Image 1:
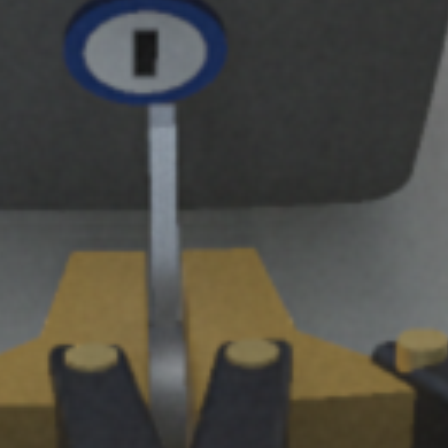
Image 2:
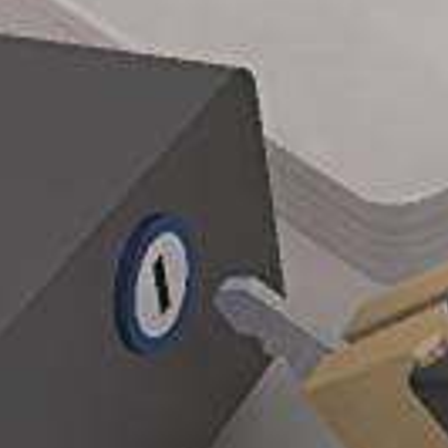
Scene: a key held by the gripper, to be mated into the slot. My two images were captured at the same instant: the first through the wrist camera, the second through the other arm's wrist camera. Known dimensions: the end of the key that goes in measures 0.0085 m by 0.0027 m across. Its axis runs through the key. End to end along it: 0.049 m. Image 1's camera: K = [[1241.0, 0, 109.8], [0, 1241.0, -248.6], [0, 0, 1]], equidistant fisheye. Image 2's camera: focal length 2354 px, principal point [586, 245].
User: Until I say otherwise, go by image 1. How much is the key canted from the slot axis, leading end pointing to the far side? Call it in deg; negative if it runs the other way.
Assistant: -33

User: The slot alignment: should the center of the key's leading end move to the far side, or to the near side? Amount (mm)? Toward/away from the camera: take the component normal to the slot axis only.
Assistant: Near side, 0.5 mm

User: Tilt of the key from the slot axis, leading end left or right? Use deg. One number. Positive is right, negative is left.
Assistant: 1
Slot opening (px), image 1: [145, 53]
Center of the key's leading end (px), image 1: [161, 106]
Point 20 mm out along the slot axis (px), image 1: [148, 187]
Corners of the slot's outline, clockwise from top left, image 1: [132, 29], [157, 28], [157, 77], [133, 77]
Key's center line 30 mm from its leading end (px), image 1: [165, 362]
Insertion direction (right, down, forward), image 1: [0.00, -0.56, 0.83]
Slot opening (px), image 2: [161, 285]
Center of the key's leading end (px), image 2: [220, 289]
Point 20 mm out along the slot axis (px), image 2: [294, 307]
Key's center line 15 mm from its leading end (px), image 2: [310, 352]
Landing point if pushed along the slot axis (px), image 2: [167, 280]
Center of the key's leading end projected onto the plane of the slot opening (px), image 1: [160, 55]

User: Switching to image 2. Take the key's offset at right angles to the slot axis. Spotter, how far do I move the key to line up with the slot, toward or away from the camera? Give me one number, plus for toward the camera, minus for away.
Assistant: +1.7 mm

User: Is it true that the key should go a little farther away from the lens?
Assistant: No
